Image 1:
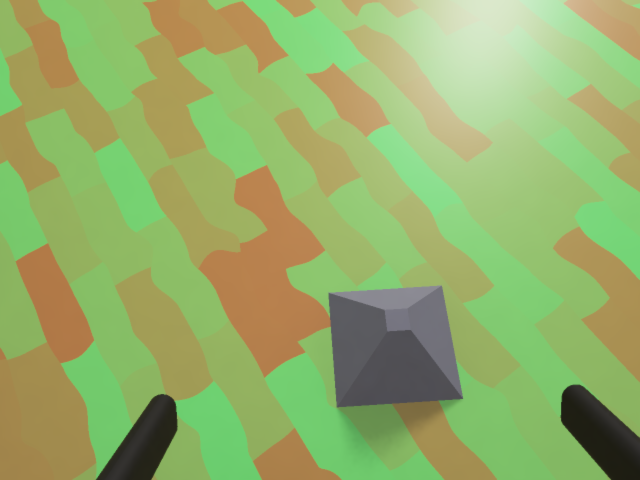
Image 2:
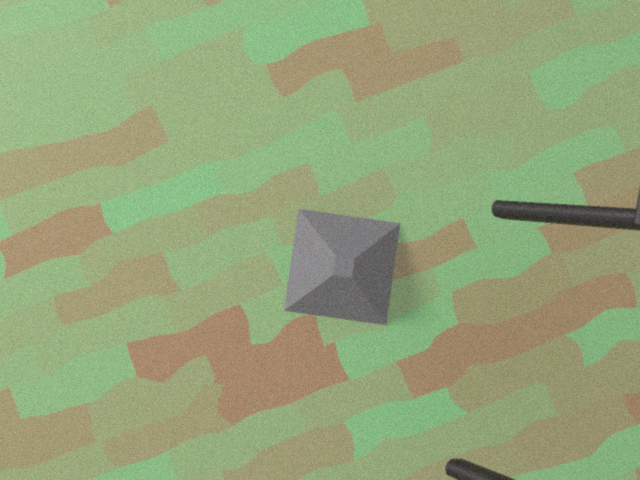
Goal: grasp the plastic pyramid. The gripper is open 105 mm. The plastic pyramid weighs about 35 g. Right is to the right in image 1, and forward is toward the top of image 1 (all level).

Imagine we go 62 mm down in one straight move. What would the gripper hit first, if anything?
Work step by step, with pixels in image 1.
Path of the gripper's tip: (368, 410) to (360, 454)
Height above the table: 106 mm to 45 mm
Nothing is in the way.
Answer: Nothing
